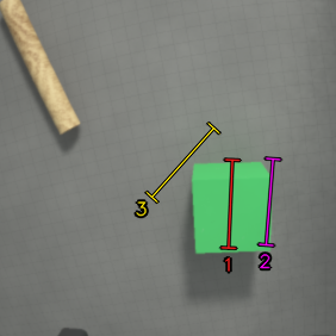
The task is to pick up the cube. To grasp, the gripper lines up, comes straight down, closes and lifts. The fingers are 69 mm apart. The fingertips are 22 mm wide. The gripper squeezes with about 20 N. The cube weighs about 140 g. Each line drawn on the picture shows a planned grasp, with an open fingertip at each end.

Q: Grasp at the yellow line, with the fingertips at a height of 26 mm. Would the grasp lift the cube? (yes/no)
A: no
